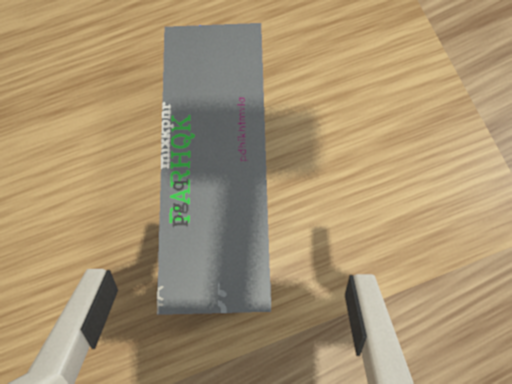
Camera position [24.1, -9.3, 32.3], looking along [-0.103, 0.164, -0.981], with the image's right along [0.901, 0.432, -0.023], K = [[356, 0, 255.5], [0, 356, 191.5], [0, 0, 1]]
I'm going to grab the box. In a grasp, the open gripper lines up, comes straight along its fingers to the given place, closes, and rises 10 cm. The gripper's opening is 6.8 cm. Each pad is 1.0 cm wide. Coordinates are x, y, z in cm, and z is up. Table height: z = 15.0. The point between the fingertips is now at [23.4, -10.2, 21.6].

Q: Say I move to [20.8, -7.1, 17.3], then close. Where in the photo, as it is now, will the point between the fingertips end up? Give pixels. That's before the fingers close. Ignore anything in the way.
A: [216, 182]

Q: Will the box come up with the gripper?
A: Yes.
